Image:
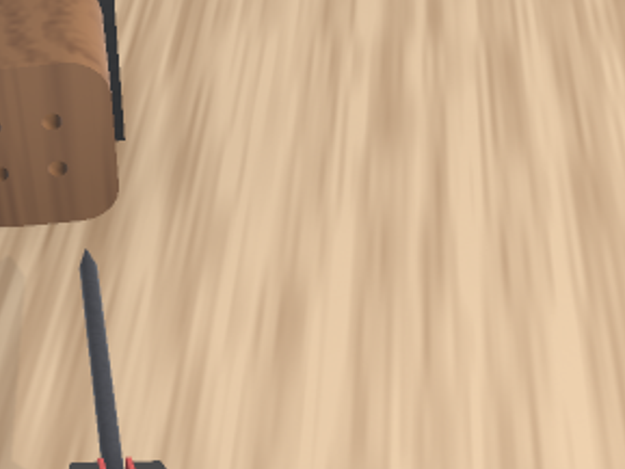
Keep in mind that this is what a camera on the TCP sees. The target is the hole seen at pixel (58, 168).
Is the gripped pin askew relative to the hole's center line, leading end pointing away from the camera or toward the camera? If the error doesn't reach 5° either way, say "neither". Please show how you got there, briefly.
Leading end at (86, 249)
30 mm back along its center line: (101, 375)
If it were straight, that would be at (95, 382)
The difference has a component of 6.8 px toward the camera
At about 4.17 px/mm, that's 6.8 / 4.17 = 1.6 mm
Its tail end leans asin(1.6 / 30) = 3° that way, so its leading end points away from the camera
Answer: neither
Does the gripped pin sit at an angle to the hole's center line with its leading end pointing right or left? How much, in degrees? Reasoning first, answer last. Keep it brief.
Leading end at (86, 249)
30 mm back along its center line: (101, 375)
If it were straight, that would be at (95, 382)
The difference has a component of 6.1 px right
At about 6.45 px/mm, that's 6.1 / 6.45 = 0.9 mm
Its tail end leans asin(0.9 / 30) = 2° that way, so its leading end points left
Answer: Left, 2°
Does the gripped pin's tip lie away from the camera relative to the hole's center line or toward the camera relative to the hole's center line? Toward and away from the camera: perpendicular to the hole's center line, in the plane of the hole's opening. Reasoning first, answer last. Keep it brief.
Leading end at (86, 249), hole at (58, 168)
Gap along the axis ≈ 13.7 mm
Pushed straight in, it lands at (82, 198)
Its miss has a component of 31.6 px away from the camera
Scale that way ≈ 4.16 px/mm
Offset = 31.6 / 4.16 = 7.6 mm
Answer: Away
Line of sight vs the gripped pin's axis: 41°
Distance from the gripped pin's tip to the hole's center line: 8.6 mm
